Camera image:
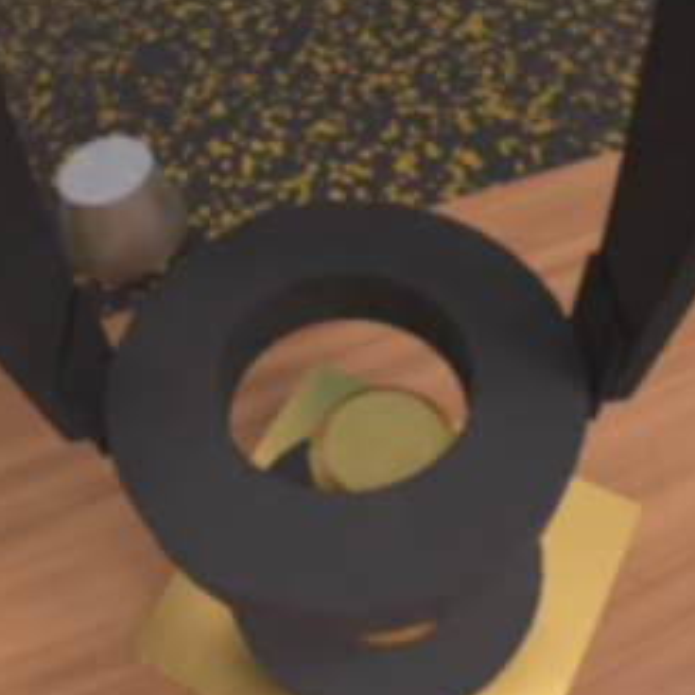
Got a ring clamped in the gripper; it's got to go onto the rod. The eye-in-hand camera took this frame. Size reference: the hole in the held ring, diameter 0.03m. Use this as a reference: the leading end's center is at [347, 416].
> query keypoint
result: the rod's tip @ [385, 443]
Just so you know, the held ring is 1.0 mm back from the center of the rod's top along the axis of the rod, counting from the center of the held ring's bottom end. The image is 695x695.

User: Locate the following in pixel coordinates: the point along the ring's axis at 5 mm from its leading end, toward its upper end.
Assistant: [346, 395]

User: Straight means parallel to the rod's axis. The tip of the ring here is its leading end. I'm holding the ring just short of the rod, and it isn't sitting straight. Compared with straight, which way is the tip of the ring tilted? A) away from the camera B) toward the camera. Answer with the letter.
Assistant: B

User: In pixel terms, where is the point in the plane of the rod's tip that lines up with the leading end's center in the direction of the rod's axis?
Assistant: [348, 420]

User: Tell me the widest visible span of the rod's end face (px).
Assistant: 122

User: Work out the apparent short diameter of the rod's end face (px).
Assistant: 108

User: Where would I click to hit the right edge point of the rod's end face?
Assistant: [446, 441]

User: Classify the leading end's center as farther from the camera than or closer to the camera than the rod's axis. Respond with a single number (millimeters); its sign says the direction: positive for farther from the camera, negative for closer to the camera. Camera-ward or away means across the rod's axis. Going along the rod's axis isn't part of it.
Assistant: 3.5
